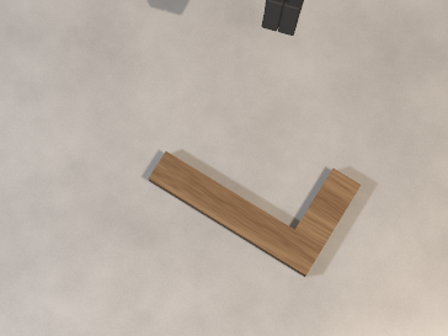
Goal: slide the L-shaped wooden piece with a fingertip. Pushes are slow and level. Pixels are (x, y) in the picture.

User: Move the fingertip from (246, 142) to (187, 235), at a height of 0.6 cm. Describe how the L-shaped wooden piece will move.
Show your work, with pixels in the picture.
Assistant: In the picture, it goes mostly down.
The center of mass is at (261, 212).
The push's line passes left of the center of mass.
Pushing down, left of the center of mass, turns it counterclockwise.
Answer: It slides, and turns counterclockwise by about 35° (seen from above).
